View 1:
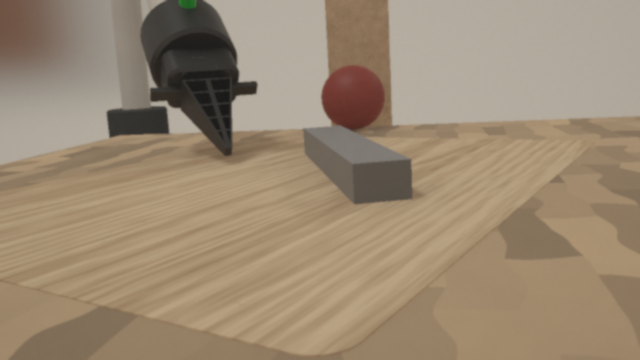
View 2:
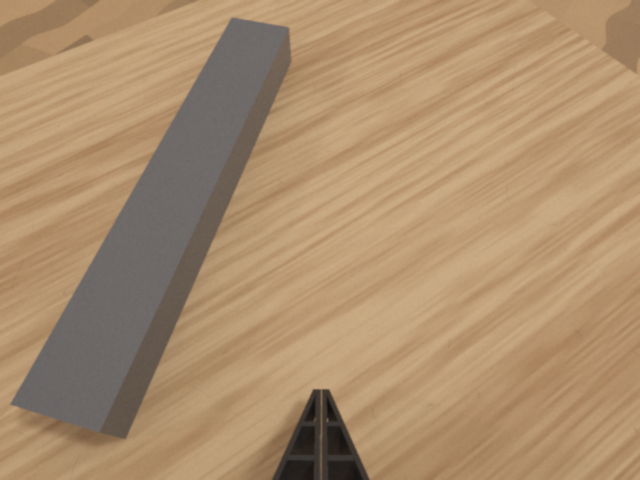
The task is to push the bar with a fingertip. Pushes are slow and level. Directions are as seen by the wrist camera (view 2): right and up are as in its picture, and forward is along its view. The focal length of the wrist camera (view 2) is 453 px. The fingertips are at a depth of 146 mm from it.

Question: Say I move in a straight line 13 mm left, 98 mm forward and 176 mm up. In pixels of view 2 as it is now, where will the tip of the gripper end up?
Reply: (297, 8)

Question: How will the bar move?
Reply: It slides along with almost no turn.

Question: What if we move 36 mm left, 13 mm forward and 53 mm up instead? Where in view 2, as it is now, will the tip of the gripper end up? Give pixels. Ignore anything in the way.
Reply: (219, 234)
